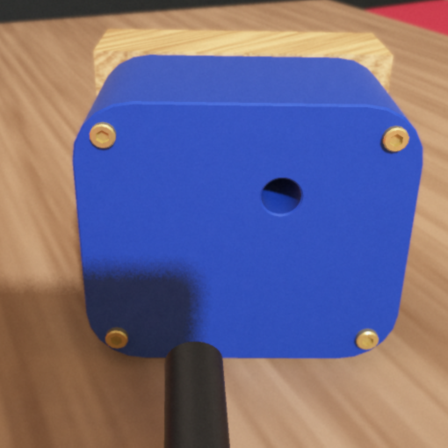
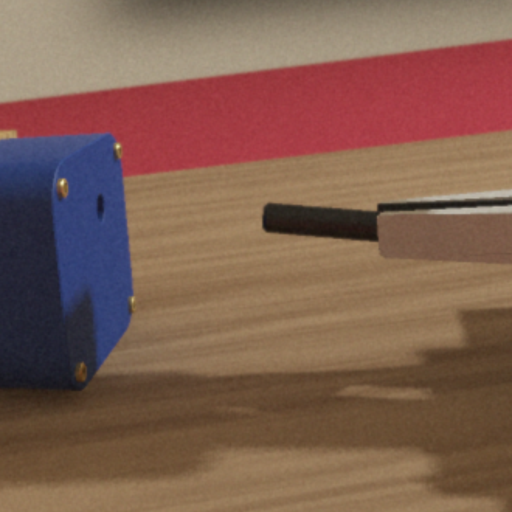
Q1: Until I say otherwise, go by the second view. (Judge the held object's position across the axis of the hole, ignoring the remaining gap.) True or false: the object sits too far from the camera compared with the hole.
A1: False
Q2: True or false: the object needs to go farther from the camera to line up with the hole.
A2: True
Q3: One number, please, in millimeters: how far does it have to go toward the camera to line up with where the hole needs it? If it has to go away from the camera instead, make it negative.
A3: -13.3 mm
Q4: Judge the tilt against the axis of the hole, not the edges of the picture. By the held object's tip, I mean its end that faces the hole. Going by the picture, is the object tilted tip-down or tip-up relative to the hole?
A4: tip-up
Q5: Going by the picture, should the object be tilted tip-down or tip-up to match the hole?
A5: tip-down
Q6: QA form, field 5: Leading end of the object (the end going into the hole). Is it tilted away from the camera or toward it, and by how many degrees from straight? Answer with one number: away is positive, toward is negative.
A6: -5°
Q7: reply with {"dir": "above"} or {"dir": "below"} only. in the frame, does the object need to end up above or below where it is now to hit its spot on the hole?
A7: {"dir": "above"}
